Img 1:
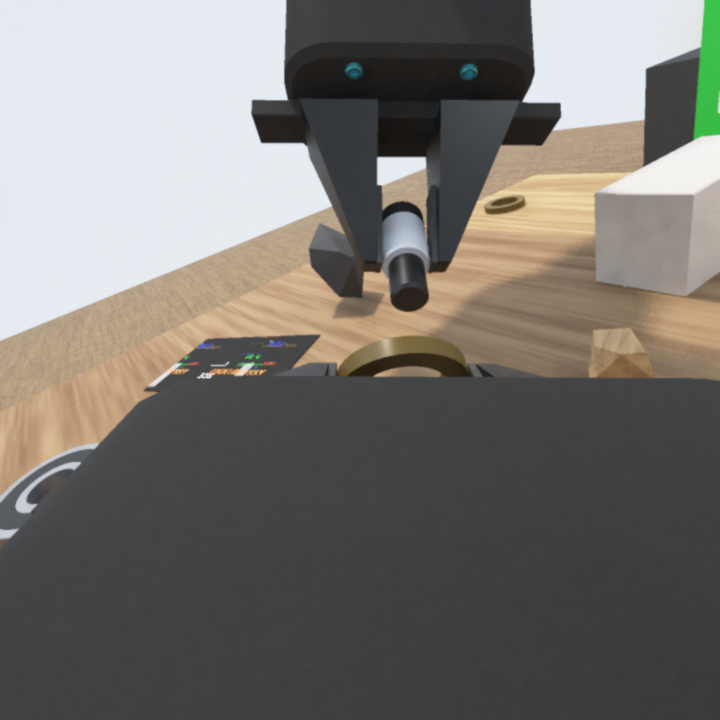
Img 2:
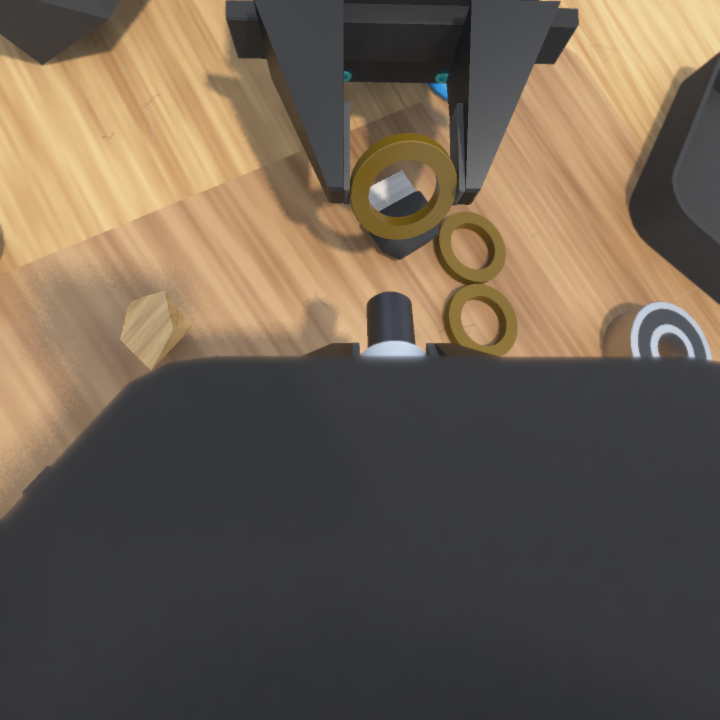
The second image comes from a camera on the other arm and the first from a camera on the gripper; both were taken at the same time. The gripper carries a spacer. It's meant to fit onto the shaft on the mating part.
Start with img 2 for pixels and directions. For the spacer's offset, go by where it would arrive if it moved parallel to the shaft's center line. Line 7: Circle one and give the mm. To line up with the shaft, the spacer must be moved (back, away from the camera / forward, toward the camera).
Back, away from the camera, 5.6 mm
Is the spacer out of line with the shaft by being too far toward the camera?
Yes
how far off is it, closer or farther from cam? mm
closer, 5.6 mm
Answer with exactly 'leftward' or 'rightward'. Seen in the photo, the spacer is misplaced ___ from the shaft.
rightward
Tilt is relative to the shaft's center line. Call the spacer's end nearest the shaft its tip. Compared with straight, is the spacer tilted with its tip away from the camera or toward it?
It's tilted with its tip toward the camera.
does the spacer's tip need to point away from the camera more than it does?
yes
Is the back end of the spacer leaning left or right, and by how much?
Left, 6°
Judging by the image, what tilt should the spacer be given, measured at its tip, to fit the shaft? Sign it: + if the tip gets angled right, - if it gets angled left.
-6°
